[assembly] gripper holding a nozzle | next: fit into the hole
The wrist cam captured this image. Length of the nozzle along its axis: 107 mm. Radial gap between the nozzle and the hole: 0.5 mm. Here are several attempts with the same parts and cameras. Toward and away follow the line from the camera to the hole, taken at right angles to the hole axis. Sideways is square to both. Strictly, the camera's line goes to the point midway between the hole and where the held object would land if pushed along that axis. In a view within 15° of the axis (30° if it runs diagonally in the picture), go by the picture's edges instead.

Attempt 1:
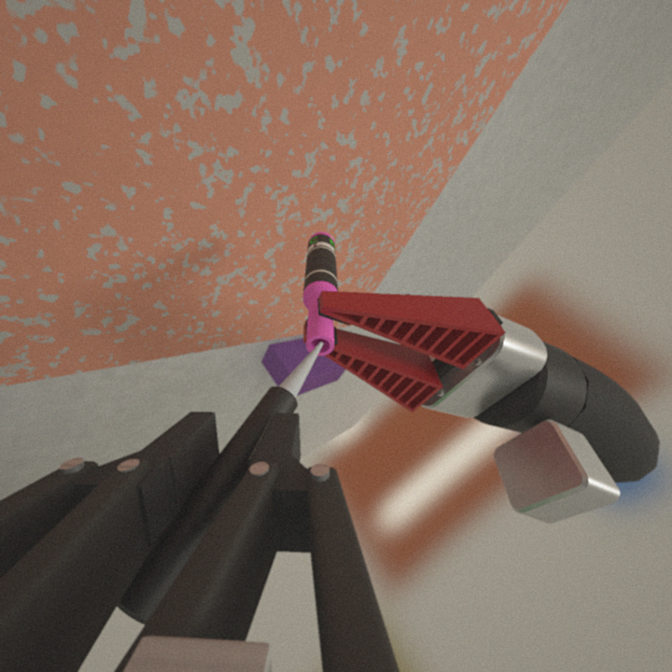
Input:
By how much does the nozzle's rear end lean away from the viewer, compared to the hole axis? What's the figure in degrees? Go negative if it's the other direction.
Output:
3.1

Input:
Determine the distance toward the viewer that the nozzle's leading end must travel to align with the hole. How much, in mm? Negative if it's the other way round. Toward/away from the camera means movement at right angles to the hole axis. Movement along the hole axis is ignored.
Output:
-2.3

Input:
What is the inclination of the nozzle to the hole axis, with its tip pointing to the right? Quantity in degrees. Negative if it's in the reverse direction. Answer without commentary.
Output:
26.4

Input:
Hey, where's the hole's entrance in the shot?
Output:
(320, 345)

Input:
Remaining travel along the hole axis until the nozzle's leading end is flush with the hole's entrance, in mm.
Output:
0.6 mm

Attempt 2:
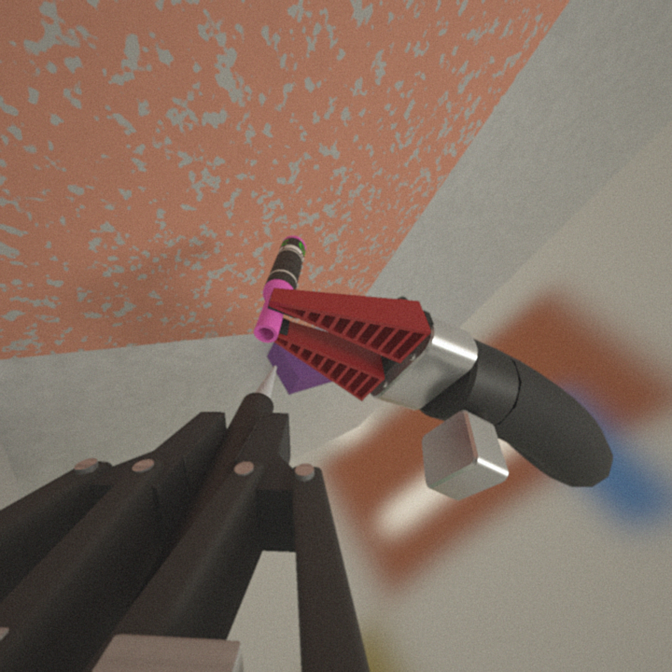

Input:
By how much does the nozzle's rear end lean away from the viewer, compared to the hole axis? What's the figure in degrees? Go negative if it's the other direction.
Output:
-18.9

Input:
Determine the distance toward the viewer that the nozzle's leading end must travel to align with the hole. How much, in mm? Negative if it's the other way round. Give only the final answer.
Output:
1.4

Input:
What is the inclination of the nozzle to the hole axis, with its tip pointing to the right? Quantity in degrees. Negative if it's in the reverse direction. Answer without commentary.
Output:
5.6

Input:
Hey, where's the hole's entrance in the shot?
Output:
(265, 334)

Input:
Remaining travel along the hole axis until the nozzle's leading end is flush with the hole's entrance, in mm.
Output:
21.8 mm

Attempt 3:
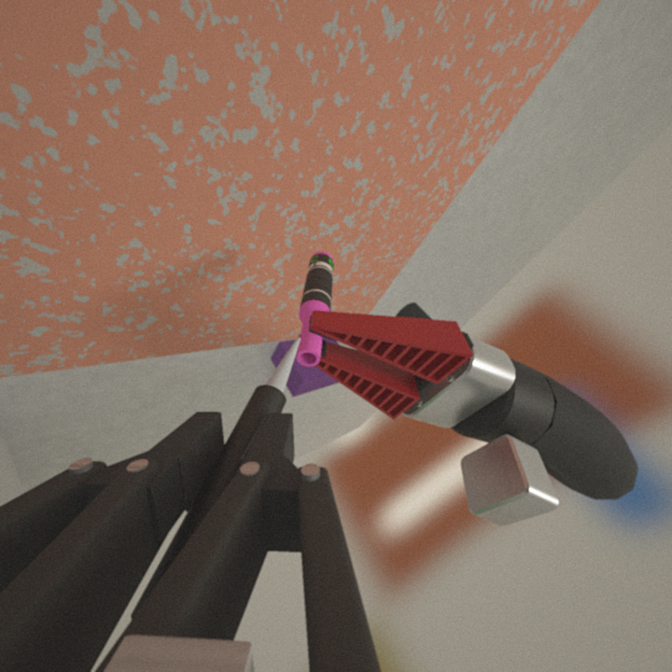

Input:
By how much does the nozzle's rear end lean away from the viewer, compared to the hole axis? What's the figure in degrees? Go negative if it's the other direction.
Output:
4.1

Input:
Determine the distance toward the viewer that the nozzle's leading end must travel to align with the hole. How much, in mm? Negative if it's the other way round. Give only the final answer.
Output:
-24.0

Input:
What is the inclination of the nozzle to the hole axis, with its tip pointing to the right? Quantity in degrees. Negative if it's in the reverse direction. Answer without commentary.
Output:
11.6

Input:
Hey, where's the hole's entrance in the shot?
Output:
(308, 358)

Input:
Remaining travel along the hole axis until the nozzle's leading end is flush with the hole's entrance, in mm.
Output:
10.0 mm

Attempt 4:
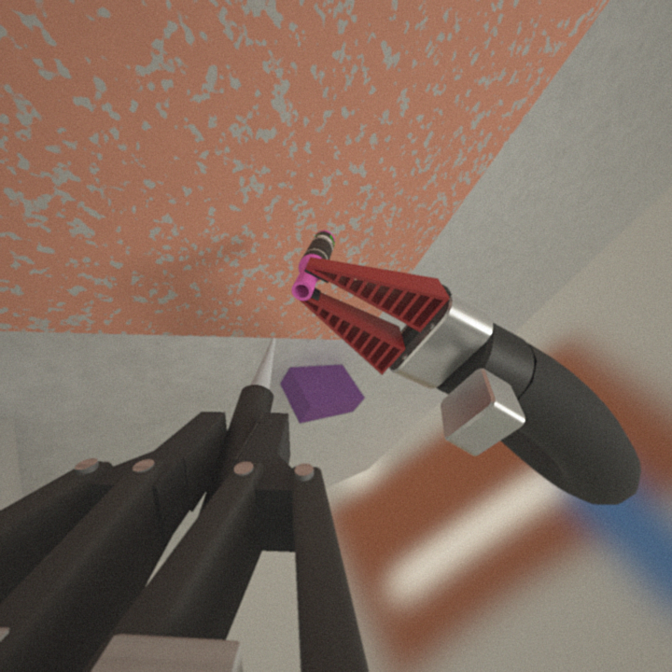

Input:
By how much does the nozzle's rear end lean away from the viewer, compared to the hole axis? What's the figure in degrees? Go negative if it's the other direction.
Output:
5.2

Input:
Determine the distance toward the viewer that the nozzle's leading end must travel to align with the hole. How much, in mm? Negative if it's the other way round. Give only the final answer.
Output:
1.6

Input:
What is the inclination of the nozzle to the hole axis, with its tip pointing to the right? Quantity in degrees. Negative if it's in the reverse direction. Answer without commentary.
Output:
-6.7

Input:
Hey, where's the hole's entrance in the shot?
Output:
(301, 291)

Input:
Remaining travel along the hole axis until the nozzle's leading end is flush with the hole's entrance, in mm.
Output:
57.5 mm

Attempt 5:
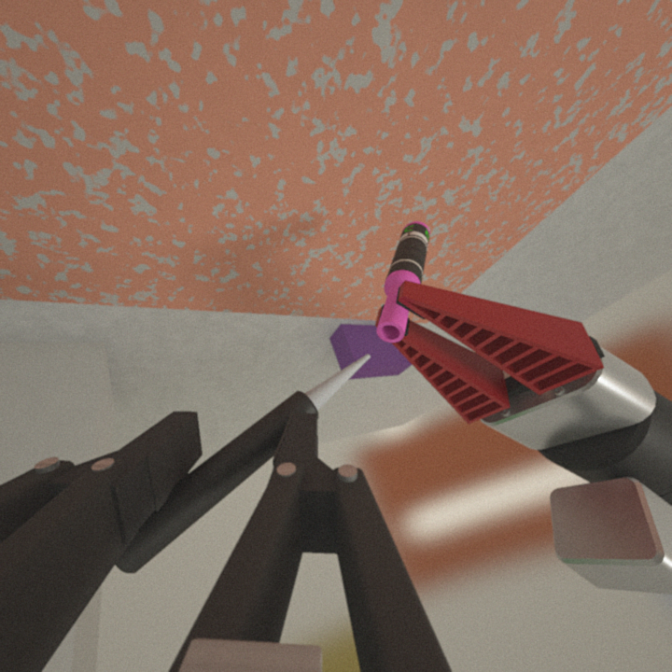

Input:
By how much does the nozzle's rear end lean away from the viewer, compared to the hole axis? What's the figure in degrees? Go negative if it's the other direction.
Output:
8.3

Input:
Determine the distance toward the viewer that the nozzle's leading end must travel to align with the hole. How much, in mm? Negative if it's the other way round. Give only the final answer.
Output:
-5.1

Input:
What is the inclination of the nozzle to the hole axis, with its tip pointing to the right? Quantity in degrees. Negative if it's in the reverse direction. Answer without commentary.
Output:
29.7

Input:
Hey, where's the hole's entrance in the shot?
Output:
(390, 332)

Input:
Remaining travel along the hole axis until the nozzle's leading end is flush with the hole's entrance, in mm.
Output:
24.4 mm

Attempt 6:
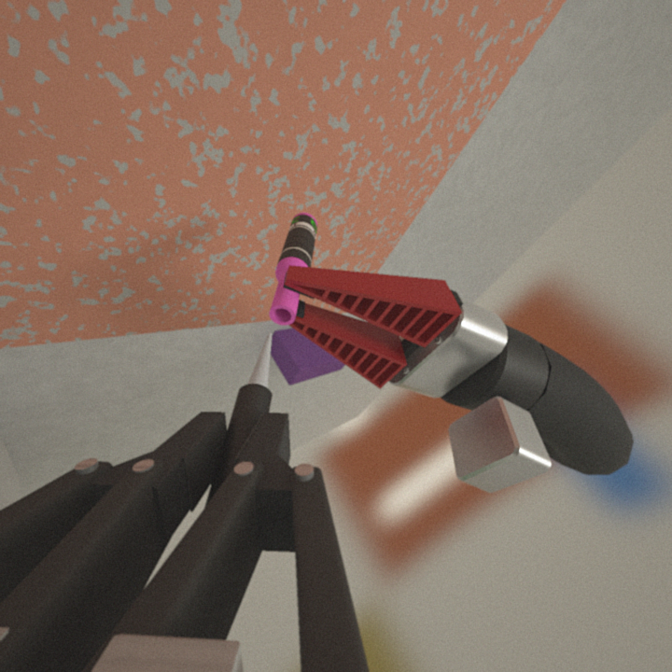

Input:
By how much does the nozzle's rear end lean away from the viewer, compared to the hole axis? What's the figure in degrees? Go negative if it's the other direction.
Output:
1.5

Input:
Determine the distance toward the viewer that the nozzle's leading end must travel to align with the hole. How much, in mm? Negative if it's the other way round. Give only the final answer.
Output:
1.7

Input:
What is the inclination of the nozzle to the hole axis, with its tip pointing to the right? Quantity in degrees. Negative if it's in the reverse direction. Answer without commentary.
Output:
-1.2

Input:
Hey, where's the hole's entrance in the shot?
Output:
(282, 315)

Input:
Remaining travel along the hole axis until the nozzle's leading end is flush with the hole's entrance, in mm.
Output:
14.2 mm

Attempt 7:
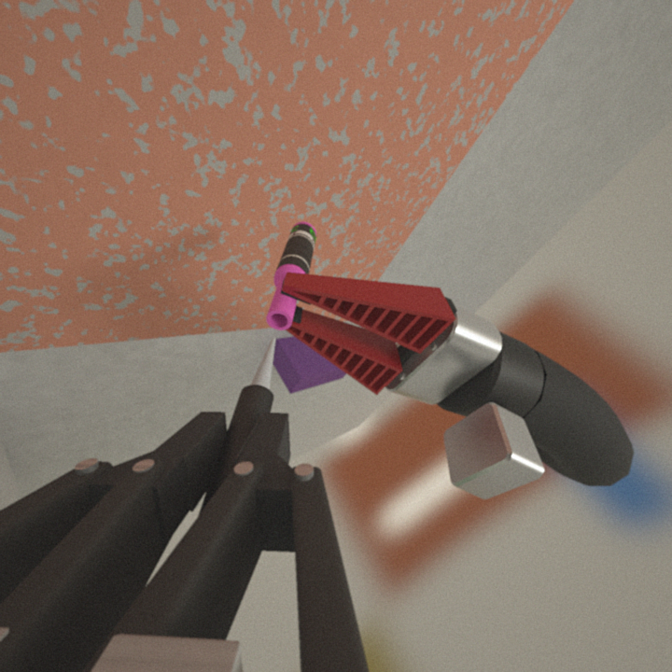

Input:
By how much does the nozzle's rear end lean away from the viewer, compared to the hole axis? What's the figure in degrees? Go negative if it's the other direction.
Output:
0.0

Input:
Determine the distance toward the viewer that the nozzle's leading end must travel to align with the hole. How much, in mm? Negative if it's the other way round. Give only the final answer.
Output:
0.0

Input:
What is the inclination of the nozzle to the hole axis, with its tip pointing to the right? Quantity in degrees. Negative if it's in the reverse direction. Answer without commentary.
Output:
0.0

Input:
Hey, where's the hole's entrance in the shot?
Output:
(279, 320)

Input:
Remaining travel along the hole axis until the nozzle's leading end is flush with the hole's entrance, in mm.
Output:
15.1 mm
